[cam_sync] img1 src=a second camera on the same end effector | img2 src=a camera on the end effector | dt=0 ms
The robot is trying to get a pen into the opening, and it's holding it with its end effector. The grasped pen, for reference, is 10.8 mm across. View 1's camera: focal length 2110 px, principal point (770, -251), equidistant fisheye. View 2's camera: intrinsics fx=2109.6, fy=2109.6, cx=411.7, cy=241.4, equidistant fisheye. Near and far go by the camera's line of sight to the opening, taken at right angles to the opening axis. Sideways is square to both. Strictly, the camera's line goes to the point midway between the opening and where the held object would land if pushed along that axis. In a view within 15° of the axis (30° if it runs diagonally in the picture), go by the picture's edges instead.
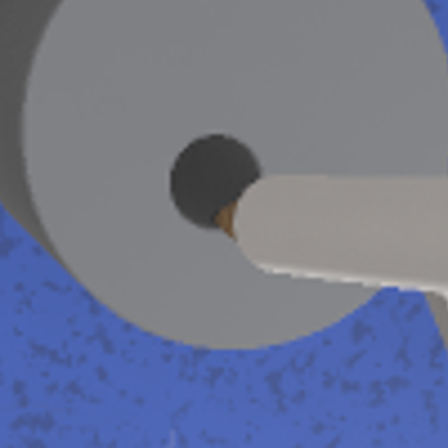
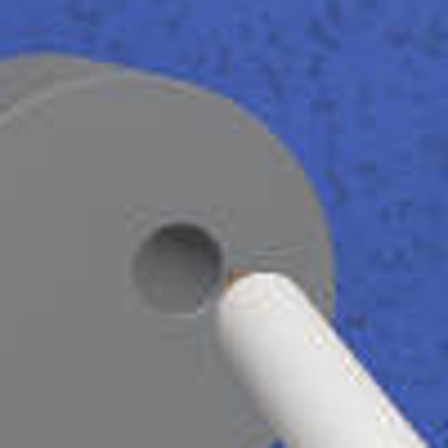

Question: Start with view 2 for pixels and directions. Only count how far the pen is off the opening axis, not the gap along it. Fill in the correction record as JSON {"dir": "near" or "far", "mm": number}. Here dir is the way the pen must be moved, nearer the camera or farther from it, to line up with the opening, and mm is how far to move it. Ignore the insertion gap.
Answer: {"dir": "near", "mm": 3.0}

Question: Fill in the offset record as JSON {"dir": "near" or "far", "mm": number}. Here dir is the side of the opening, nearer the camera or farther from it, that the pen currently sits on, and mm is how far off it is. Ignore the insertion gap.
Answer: {"dir": "far", "mm": 3.0}

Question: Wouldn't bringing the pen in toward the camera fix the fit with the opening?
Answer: Yes

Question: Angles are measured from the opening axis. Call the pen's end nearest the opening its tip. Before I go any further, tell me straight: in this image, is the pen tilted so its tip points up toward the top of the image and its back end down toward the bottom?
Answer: Yes

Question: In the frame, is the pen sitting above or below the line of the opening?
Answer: Above

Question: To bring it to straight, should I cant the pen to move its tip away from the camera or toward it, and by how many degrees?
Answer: Tip toward the camera, 5°
